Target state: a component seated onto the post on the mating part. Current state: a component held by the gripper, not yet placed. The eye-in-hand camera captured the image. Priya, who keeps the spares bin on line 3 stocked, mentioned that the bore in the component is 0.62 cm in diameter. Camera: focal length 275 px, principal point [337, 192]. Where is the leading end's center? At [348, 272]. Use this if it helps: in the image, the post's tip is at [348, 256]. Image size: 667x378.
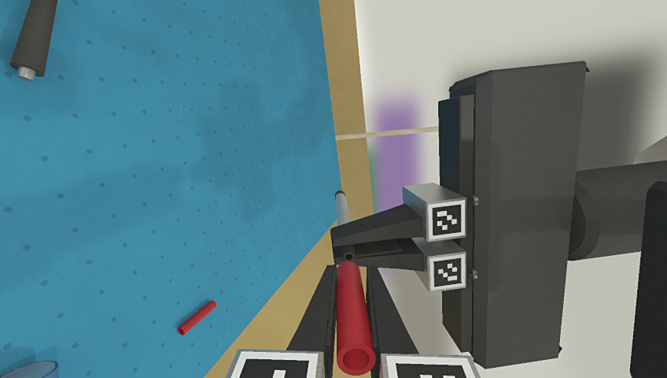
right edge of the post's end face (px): [354, 256]
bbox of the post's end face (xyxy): [343, 251, 354, 261]
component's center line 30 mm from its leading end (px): [353, 329]
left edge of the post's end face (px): [343, 257]
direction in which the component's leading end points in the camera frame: [-0.01, -0.23, 0.97]
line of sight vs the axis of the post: 27°
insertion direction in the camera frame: [-0.03, -0.23, 0.97]
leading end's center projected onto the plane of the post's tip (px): [346, 256]
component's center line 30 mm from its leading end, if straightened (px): [355, 329]
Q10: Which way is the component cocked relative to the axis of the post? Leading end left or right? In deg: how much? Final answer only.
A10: right, 1°
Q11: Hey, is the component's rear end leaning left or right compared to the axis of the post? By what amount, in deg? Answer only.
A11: left, 1°
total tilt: 1°
